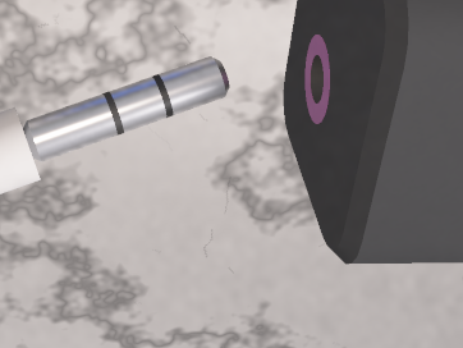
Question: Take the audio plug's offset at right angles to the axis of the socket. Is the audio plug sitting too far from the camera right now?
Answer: Yes

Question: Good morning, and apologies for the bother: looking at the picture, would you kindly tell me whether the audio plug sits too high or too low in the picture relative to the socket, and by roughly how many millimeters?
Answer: Too high, by 0.8 mm

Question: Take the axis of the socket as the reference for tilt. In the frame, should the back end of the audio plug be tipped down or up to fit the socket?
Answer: up

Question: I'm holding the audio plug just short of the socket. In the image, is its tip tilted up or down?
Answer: Up

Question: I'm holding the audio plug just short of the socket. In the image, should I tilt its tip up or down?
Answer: Down
